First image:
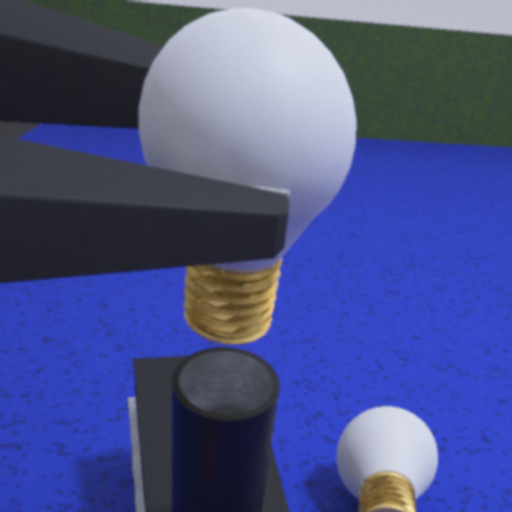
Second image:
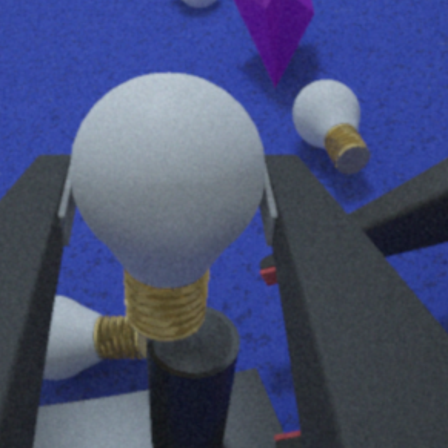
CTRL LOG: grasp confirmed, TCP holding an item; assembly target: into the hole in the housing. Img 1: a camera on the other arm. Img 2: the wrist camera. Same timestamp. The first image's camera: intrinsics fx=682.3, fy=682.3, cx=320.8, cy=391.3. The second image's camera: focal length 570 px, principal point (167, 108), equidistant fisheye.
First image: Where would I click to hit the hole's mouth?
(226, 381)
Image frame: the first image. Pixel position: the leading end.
(227, 318)
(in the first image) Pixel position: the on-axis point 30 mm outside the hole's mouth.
(236, 249)
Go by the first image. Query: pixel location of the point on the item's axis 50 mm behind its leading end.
(259, 42)
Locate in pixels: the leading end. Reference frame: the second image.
(165, 313)
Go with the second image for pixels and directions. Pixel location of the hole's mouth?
(192, 339)
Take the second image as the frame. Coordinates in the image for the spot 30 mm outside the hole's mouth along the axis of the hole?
(197, 246)
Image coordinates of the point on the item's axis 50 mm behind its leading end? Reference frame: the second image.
(168, 103)
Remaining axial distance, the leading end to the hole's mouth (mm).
10.8 mm
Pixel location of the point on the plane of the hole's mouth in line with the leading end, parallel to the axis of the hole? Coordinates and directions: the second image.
(165, 342)
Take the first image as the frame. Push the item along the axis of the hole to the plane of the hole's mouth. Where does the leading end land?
(224, 360)
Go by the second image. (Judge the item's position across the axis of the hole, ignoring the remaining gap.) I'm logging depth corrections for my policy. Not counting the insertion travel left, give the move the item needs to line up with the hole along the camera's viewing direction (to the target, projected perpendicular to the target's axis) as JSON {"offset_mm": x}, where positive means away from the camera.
{"offset_mm": 1.1}
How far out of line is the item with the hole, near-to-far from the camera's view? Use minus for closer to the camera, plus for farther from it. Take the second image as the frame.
-1.1 mm
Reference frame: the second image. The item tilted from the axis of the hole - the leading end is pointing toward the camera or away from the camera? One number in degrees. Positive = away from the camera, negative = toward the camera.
-2
